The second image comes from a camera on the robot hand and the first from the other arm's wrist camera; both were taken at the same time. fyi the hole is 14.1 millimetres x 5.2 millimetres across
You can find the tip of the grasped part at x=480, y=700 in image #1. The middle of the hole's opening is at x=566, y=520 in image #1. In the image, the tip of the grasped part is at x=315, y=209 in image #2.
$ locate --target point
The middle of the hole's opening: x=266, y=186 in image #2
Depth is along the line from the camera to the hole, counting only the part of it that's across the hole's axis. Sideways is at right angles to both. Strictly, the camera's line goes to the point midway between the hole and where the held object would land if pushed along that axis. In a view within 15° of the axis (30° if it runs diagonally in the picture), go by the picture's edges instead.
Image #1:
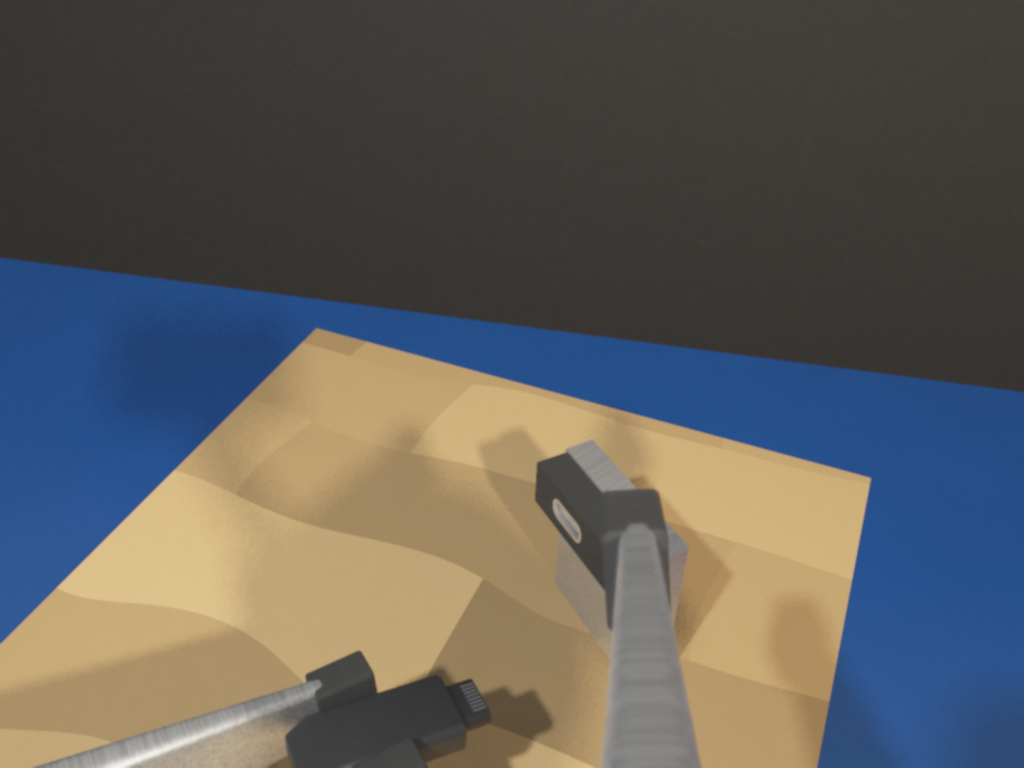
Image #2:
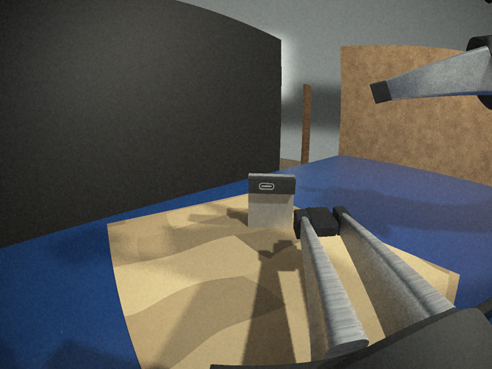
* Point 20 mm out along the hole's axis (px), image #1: x=507, y=542
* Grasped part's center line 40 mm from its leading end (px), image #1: x=328, y=751
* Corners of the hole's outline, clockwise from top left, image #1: x=555, y=499, x=579, y=529, x=578, y=542, x=554, y=511
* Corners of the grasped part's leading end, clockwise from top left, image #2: x=307, y=206, x=322, y=206, x=322, y=211, x=307, y=212
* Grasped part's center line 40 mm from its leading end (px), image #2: x=324, y=227
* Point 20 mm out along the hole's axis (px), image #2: x=266, y=192
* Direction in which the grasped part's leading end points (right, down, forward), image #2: [0.13, -0.23, 0.96]
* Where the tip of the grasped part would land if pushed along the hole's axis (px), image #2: x=305, y=191
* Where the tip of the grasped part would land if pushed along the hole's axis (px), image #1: x=643, y=629

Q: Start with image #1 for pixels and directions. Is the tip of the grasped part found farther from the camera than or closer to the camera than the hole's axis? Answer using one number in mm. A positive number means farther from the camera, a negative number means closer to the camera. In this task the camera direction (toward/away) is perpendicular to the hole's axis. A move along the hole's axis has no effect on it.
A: -20.9

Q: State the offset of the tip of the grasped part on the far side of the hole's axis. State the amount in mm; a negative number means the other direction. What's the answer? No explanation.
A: -20.9

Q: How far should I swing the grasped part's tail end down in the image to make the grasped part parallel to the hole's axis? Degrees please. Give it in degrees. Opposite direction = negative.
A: 4.8

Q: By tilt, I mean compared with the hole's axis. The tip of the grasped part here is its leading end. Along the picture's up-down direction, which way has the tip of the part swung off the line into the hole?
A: Downward

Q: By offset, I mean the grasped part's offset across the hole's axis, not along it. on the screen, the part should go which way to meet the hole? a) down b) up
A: b

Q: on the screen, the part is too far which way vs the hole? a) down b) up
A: a

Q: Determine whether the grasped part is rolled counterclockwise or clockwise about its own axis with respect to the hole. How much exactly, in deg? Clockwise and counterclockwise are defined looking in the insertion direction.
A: Counterclockwise, 4.8 degrees

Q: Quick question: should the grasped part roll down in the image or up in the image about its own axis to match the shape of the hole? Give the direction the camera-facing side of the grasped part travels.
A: Down
